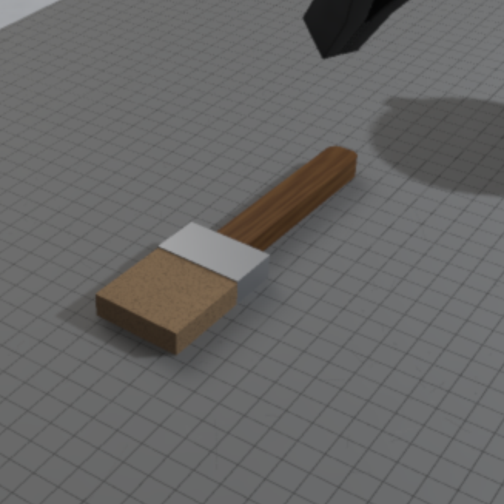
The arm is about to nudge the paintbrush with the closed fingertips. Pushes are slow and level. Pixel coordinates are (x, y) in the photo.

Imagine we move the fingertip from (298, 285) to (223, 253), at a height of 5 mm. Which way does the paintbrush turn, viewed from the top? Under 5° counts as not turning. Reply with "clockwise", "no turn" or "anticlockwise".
clockwise
